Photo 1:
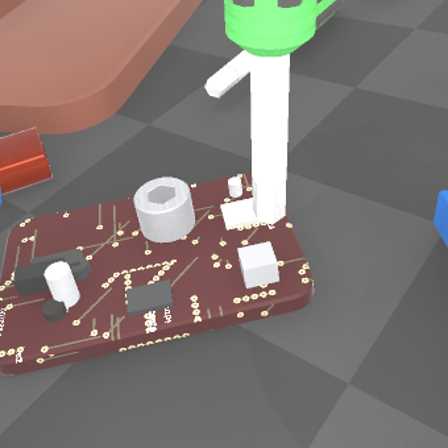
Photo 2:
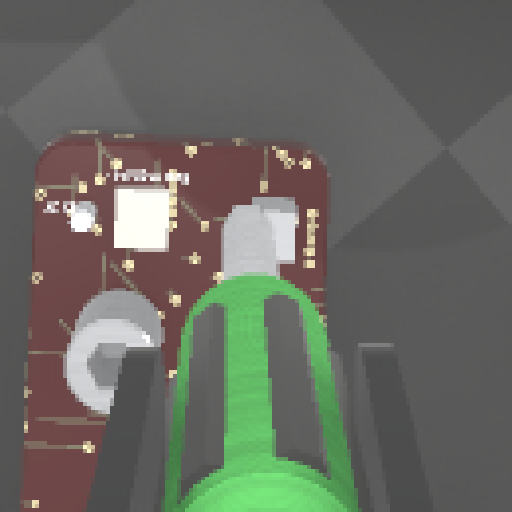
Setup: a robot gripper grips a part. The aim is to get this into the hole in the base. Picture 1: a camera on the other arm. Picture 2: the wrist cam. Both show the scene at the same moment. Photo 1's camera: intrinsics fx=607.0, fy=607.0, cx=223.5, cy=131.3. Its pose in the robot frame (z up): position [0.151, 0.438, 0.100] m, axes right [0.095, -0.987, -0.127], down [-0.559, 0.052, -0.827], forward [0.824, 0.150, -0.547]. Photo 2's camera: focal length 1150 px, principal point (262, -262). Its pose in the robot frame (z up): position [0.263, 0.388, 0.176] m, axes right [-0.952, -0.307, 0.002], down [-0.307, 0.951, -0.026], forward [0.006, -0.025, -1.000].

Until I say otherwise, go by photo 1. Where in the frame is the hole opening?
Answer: (161, 193)
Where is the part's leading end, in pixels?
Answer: (268, 214)
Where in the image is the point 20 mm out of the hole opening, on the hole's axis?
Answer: (143, 121)
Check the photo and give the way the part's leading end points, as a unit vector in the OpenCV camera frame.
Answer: [0.04, 0.83, 0.56]
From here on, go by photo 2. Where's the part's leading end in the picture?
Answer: (247, 225)
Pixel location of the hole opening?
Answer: (110, 367)
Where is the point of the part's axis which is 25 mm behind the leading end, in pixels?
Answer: (251, 292)
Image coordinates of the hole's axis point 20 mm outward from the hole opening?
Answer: (89, 452)
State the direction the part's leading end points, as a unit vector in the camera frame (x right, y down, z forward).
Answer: [-0.03, 0.11, 0.99]
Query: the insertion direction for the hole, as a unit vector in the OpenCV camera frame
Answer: [0.00, 0.03, 1.00]
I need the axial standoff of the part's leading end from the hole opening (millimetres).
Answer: 3.1
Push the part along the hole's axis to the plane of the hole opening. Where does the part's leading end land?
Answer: (248, 216)
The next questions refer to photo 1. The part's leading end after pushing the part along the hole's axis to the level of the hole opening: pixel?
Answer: (270, 225)
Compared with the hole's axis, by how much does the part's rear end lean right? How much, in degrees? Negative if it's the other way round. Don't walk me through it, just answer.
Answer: 5
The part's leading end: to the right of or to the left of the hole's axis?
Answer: right
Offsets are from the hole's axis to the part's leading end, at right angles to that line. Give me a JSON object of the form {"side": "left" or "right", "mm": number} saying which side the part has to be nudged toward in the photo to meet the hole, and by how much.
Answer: {"side": "left", "mm": 22.2}
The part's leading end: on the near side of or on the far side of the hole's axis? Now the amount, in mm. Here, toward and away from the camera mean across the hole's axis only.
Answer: 17.3 mm to the near side
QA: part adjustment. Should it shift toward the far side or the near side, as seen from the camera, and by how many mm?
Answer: Far side, 17.3 mm
